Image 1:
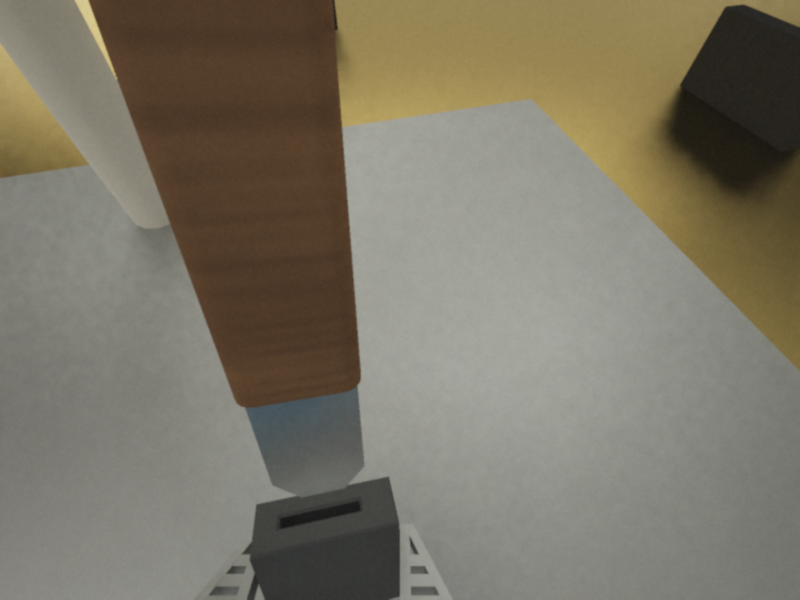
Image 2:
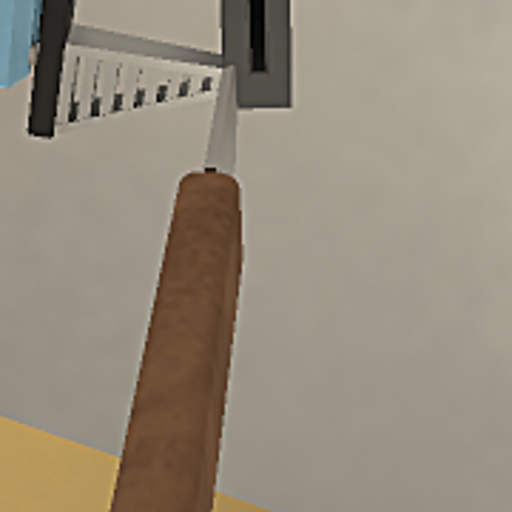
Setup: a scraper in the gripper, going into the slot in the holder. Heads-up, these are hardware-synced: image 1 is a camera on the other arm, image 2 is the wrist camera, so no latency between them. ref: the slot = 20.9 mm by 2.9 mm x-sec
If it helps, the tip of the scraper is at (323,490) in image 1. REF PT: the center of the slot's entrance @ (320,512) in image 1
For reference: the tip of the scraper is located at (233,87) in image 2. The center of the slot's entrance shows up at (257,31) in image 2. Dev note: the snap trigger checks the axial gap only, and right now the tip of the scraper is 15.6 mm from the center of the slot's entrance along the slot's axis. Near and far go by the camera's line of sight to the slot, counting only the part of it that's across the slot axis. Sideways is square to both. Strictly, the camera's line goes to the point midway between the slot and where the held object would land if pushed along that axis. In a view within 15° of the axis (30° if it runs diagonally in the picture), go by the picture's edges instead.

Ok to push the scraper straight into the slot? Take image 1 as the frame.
Not yet. Swing the scraper's tail end 5 degrees away from the camera, pivoting on its tip. Shift the scraper 1.6 mm left and 5.1 mm away from the camera. Then guide it straight in.
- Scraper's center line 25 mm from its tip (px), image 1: (308,421)
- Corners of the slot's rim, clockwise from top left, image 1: (279,516), (359,499), (360,509), (278,527)
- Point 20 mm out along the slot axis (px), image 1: (310,462)
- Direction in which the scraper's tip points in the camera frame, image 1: [0.00, 0.83, 0.56]
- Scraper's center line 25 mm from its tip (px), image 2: (219,174)
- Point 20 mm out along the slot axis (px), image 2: (259,91)
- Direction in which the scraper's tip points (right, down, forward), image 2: [0.05, -0.52, 0.85]
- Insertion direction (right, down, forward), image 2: [-0.04, -0.52, 0.85]
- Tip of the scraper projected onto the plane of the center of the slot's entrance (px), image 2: (233,42)
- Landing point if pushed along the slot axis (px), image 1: (330,529)
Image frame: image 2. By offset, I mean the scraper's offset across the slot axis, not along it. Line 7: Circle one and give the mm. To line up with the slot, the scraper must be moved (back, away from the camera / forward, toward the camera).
Forward, toward the camera, 2.4 mm
